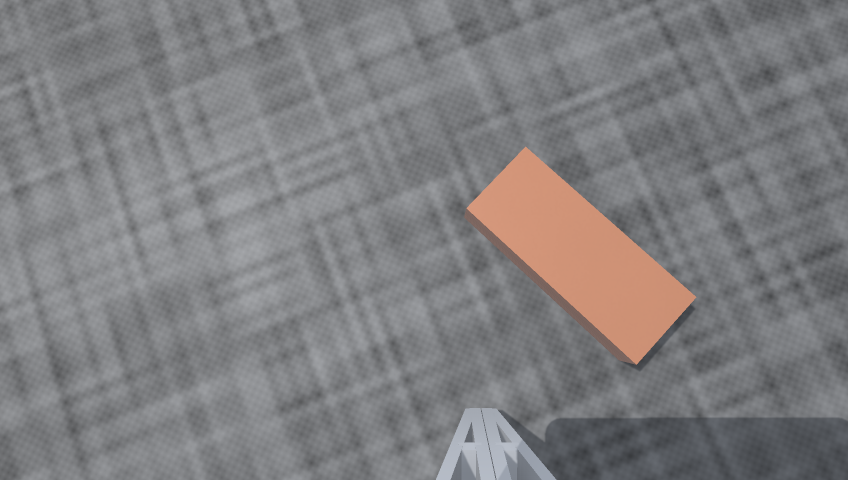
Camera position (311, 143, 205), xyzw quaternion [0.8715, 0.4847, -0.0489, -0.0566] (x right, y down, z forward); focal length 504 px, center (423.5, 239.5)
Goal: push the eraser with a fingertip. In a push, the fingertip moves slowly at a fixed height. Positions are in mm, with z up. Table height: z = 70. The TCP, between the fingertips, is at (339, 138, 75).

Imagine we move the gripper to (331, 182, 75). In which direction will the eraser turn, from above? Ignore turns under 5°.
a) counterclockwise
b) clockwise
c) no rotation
a

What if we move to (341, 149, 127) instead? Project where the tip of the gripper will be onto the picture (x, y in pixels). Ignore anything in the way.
(577, 471)

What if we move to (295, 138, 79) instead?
(389, 270)
